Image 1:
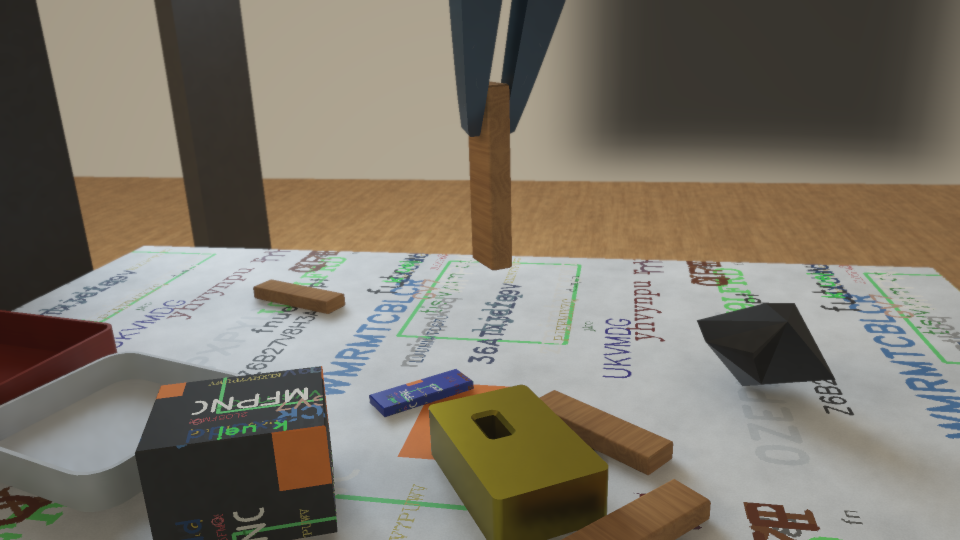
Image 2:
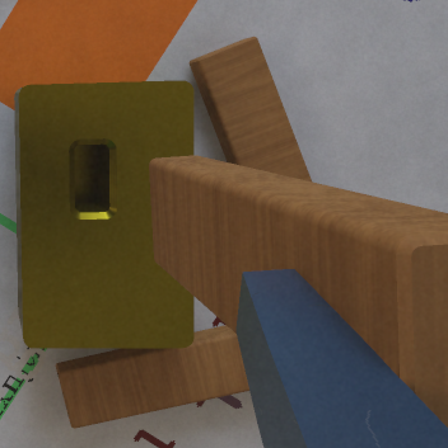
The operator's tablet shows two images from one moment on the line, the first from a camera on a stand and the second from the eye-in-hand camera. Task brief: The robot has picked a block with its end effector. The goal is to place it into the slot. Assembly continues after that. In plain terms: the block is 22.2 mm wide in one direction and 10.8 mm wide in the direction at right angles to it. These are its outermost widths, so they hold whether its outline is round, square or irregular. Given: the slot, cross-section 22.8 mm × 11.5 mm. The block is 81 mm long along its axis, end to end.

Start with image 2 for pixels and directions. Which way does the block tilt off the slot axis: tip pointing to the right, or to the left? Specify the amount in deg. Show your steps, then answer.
Tip at (177, 209)
50 mm back along its center line: (292, 270)
If it were straight, that would be at (292, 270)
The difference has a component of 0.0 px to the right
At about 7.96 px/mm, that's 0.0 / 7.96 = 0.0 mm
Its tail end leans asin(0.0 / 50) = 0° that way
Answer: 0 degrees
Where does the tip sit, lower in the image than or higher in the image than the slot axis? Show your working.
Tip at (177, 209), slot at (93, 179)
Gap along the axis ≈ 83.0 mm
Pushed straight in, it lands at (102, 170)
Its miss has a component of 9.0 px toward the top of the picture
Scale that way ≈ 3.0 px/mm
Offset = 9.0 / 3.0 = 3.0 mm
Answer: higher
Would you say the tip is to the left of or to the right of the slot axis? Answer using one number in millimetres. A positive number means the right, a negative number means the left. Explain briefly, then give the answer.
Tip at (177, 209), slot at (93, 179)
Gap along the axis ≈ 83.0 mm
Pushed straight in, it lands at (102, 170)
Its miss has a component of 9.1 px to the right
Scale that way ≈ 3.06 px/mm
Offset = 9.1 / 3.06 = 3.0 mm
Answer: 3.0
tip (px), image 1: (492, 263)
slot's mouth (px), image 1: (492, 424)
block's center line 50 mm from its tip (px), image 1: (489, 156)
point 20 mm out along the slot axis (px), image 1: (491, 388)
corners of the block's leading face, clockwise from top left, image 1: (473, 258), (491, 255), (511, 267), (492, 270)
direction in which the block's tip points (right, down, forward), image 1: [0.03, 0.94, 0.33]
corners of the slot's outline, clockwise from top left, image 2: (75, 145), (110, 144), (111, 213), (75, 213)
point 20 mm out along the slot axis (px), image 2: (104, 186)
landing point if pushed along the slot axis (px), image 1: (496, 419)
